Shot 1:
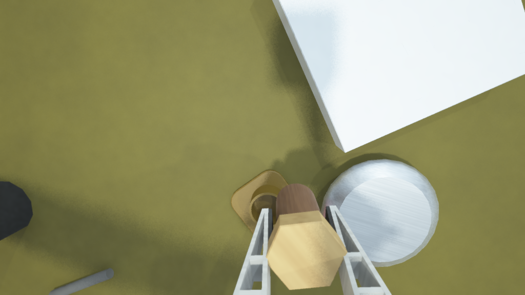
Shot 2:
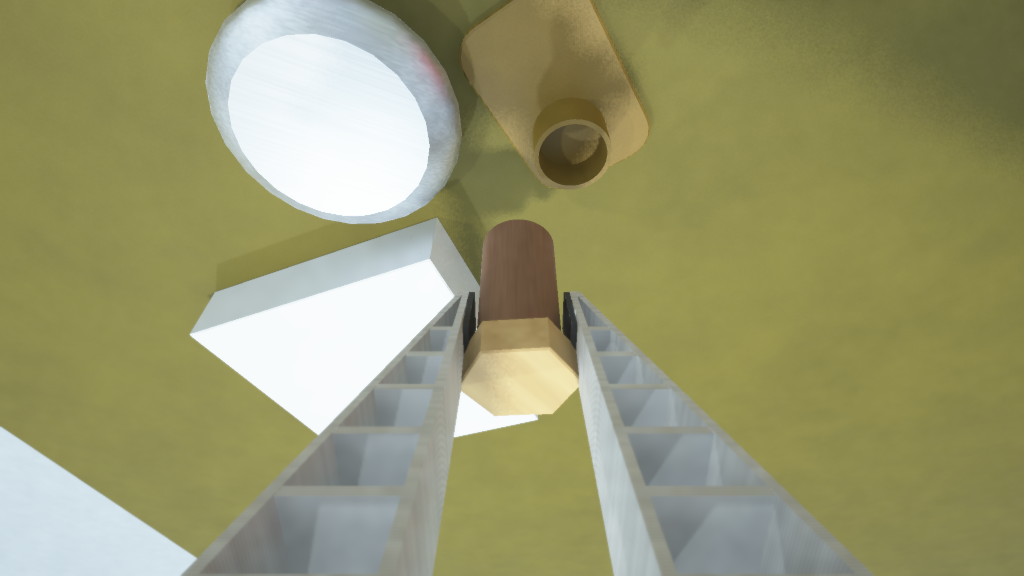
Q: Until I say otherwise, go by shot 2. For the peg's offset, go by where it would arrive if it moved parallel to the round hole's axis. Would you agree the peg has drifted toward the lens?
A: No
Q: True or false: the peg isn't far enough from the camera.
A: False
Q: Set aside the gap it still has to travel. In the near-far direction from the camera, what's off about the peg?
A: It's too far from the camera.
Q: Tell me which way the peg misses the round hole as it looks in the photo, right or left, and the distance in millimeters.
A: Left, 21.9 millimeters
